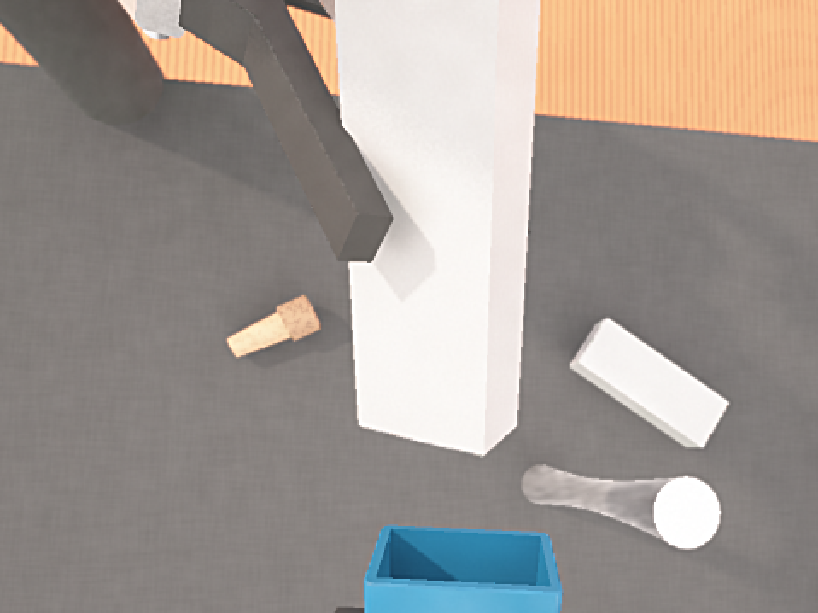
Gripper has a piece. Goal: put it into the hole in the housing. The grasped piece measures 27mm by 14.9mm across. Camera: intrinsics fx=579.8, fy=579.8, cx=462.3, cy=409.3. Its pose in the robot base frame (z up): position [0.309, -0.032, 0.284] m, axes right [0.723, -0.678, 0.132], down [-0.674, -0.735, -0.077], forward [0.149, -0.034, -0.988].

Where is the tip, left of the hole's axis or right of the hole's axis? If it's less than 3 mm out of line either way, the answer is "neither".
left
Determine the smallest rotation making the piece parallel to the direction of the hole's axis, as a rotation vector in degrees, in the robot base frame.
[-3, 4, -2]
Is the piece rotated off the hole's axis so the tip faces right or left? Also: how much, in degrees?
right, 1°
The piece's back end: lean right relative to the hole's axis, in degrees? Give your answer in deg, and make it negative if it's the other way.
-1
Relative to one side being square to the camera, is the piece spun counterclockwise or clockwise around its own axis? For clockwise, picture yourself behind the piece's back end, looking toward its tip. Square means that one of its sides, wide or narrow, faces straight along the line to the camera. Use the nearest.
clockwise
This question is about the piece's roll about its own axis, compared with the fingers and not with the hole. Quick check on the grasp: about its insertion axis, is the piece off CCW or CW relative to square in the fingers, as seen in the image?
CCW
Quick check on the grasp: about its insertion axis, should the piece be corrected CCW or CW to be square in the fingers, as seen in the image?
CW
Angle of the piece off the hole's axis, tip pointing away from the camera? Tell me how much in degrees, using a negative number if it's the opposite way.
5
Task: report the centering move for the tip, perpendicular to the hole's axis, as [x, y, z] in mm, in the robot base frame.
[-1.0, -6.9, 14.9]
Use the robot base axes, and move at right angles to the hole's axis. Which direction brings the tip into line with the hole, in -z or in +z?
+z
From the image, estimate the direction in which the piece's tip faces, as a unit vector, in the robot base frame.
[-0.58, -0.68, -0.44]
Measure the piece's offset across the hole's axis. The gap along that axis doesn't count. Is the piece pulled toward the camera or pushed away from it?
pushed
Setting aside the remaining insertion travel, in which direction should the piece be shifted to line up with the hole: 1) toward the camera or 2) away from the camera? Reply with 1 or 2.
1
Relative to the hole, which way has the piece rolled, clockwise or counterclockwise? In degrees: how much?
clockwise, 26°
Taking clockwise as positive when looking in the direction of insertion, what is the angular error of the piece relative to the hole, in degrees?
26°
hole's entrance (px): (464, 555)
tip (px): (438, 429)
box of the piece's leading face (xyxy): [364, 406, 511, 456]
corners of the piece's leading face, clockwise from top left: (364, 428), (402, 406), (511, 430), (481, 456)
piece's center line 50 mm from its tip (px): (437, 148)
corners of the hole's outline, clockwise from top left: (390, 528), (540, 536), (551, 586), (375, 577)
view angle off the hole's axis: 59°
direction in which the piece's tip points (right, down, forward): [-0.01, 0.93, 0.37]
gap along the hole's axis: 18 mm
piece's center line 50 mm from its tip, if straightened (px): (446, 151)
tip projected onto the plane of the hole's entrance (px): (435, 514)
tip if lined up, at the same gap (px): (468, 459)
